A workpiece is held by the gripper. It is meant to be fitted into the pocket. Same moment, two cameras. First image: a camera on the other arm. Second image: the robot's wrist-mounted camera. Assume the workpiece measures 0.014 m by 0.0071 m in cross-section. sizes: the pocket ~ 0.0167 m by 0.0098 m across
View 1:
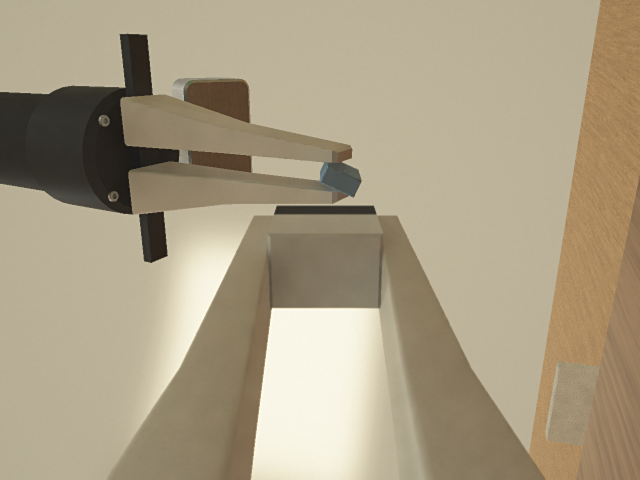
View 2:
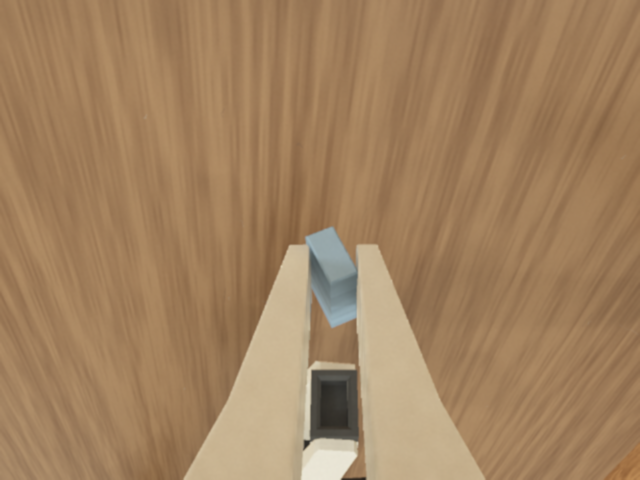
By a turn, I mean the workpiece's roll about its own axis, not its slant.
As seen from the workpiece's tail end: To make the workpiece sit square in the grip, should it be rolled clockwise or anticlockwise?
Clockwise

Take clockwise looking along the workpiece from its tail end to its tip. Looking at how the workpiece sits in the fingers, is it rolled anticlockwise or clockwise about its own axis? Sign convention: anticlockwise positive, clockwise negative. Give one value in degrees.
+25
